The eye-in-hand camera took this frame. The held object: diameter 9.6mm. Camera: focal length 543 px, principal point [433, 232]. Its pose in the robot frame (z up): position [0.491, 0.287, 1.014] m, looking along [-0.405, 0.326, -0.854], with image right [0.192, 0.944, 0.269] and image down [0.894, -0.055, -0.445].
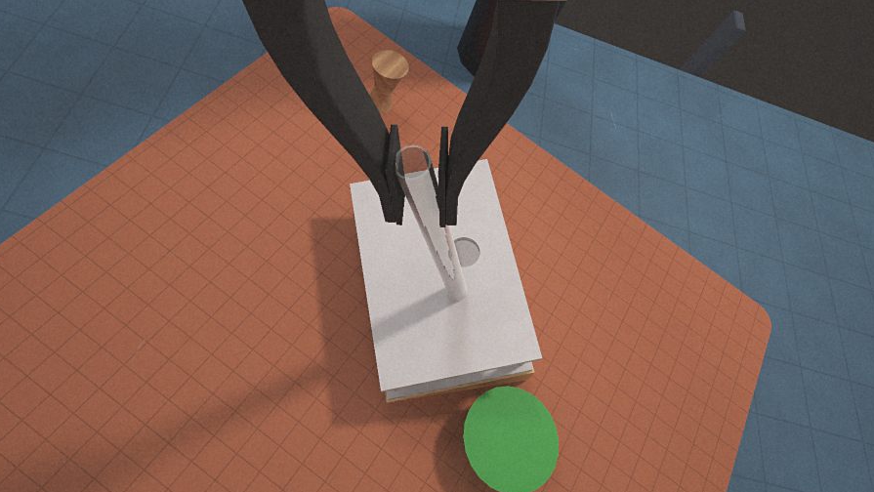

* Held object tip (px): [457, 291]
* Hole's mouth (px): [463, 251]
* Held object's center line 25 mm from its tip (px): [453, 279]
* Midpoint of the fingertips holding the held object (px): [422, 206]
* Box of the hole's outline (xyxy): [448, 237, 479, 266]
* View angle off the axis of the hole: 22°
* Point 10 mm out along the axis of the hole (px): [464, 244]
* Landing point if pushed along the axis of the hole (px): [457, 291]
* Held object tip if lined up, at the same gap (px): [464, 251]
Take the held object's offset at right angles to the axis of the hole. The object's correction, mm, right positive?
2 mm
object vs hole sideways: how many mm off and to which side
2 mm, left
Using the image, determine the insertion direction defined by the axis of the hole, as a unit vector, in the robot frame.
[0.00, 0.30, -0.96]
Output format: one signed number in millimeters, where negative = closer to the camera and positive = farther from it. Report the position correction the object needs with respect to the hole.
22
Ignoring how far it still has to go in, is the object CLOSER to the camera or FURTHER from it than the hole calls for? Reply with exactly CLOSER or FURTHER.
CLOSER
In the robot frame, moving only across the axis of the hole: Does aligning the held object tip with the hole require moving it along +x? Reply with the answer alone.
No
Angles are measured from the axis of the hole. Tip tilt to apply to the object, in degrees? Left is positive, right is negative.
+5°
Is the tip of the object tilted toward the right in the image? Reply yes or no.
yes
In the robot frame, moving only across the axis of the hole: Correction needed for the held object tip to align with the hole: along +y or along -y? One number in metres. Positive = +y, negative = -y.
+0.007
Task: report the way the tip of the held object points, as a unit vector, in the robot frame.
[-0.07, 0.40, -0.91]
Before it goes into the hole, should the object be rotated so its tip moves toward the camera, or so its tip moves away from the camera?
It should be rotated so its tip moves toward the camera.
